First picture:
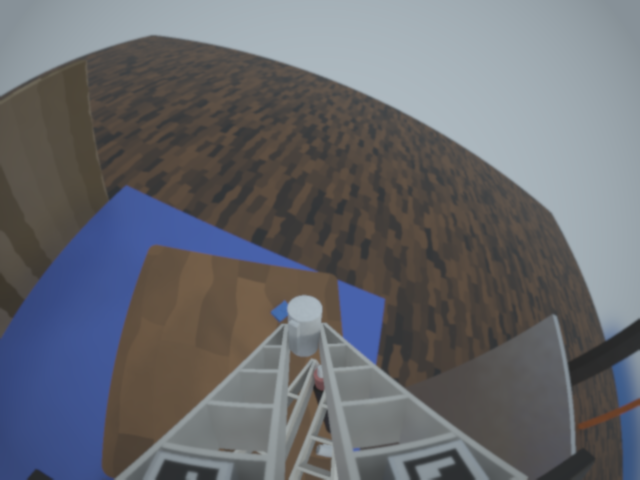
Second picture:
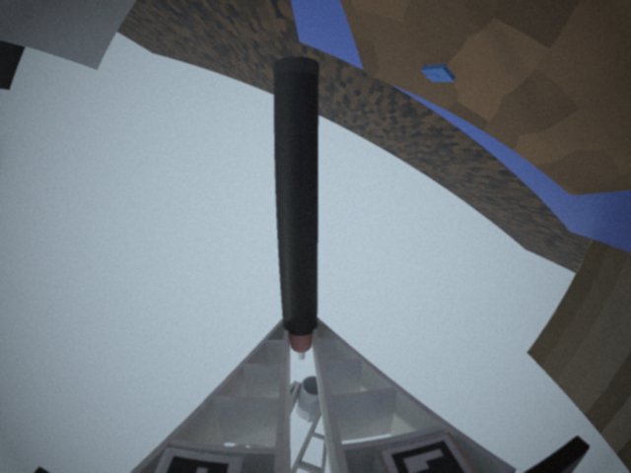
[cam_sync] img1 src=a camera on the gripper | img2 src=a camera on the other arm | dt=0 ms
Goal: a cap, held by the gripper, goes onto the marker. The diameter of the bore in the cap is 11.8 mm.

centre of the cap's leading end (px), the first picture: (303, 344)
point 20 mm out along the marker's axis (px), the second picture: (302, 382)
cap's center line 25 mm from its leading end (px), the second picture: (308, 408)
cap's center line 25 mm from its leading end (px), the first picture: (304, 313)
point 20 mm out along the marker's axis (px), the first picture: (316, 349)
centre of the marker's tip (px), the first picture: (320, 367)
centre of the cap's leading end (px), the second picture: (314, 385)
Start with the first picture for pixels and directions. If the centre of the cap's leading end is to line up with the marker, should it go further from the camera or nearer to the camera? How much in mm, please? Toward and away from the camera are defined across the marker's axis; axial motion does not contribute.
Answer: nearer, 3 mm
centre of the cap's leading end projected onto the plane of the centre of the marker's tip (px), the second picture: (314, 358)
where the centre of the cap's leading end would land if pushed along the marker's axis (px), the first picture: (309, 365)
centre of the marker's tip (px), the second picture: (301, 357)
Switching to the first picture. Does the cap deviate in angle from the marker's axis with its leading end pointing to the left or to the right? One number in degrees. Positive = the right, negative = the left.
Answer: -9
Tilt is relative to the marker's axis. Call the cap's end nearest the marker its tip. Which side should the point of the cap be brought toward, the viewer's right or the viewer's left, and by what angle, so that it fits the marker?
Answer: The viewer's right, 9°
